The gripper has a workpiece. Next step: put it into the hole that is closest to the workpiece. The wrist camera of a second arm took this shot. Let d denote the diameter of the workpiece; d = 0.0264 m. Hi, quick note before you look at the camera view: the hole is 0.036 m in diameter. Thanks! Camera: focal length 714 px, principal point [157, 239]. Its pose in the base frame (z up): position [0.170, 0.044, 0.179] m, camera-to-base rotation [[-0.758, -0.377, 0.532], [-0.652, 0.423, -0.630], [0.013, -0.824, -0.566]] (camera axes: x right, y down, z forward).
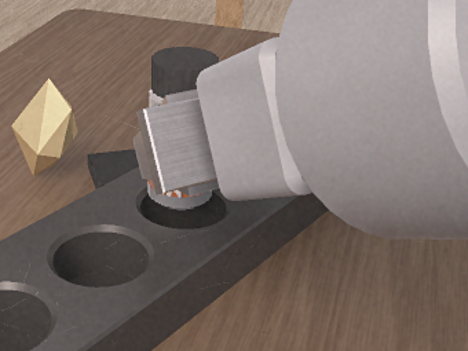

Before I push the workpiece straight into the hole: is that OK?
Yes. It's lined up and straight, so push it straight in.
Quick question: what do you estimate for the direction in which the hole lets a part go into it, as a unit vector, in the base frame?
[0.00, 0.00, -1.00]
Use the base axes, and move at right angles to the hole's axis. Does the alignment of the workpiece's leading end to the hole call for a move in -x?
Yes
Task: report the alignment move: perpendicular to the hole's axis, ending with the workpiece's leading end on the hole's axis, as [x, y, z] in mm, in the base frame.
[-2.9, 0.9, 0.0]
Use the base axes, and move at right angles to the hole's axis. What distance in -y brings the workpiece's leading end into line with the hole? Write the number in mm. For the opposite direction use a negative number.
-0.9
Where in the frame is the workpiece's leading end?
[179, 195]
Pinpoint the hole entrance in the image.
[183, 202]
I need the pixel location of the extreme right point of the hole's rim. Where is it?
[226, 204]
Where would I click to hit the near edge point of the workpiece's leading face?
[179, 209]
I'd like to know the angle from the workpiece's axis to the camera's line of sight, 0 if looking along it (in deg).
59
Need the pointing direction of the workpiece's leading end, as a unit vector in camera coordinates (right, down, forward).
[-0.02, 0.83, 0.56]
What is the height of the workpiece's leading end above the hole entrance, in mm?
1.9
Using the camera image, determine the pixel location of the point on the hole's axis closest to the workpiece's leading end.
[183, 198]
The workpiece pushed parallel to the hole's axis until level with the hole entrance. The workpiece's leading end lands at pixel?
[179, 199]
